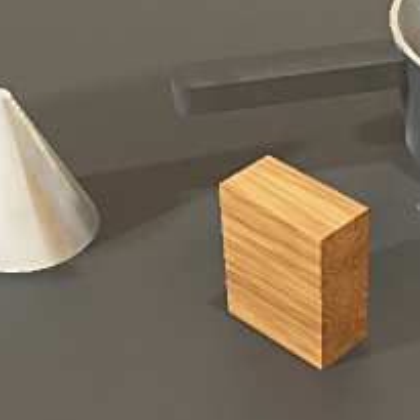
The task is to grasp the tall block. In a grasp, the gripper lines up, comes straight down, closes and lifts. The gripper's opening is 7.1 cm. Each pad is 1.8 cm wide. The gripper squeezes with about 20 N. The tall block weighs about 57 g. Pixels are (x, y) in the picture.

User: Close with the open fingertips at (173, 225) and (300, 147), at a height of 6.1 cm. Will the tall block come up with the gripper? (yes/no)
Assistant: yes
